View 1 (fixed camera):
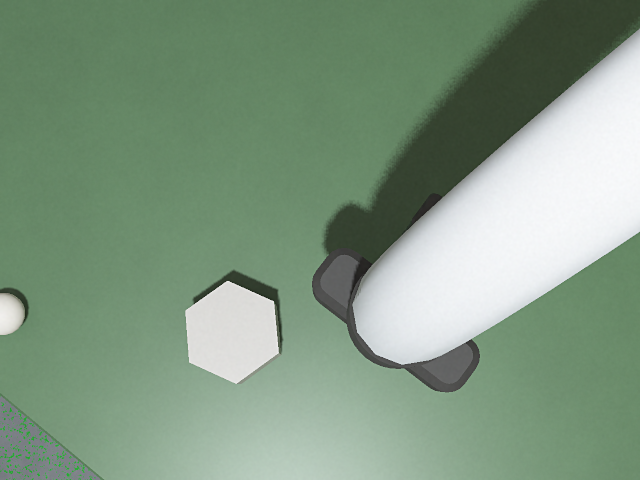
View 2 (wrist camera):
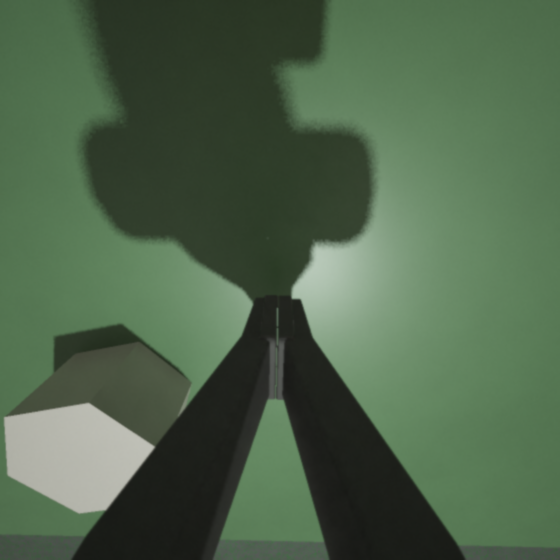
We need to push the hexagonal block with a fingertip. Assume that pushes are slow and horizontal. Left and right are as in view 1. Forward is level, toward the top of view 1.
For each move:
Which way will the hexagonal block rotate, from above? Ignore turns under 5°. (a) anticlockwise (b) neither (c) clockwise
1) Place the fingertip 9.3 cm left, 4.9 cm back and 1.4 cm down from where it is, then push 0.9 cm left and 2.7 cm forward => b
